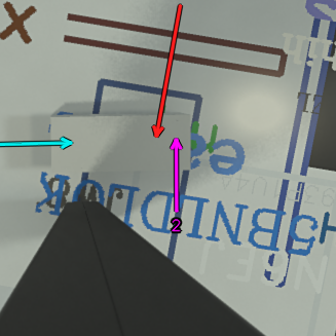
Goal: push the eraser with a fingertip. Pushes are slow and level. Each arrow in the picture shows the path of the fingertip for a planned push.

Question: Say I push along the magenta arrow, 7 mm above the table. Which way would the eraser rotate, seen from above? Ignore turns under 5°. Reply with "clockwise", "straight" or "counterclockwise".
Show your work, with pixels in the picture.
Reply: The push goes from [176, 210] to [176, 139].
In the picture, it goes mostly up.
The center of mass is at [118, 141].
The push's line passes right of the center of mass.
Pushing up, right of the center of mass, turns it counterclockwise.
Answer: counterclockwise
